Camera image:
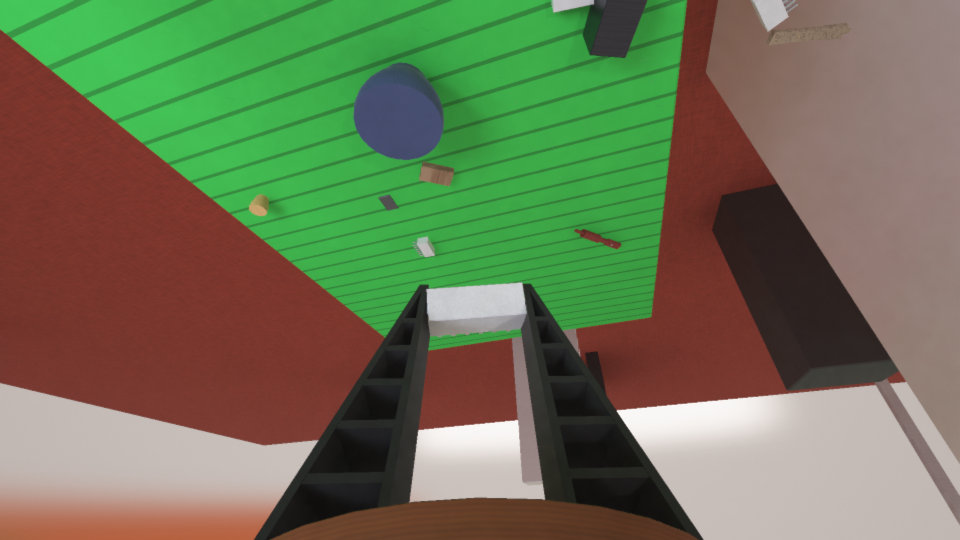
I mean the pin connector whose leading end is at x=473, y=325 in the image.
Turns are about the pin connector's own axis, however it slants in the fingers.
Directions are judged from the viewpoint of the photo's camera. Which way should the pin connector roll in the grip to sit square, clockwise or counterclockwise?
Clockwise
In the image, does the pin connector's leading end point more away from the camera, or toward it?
Away
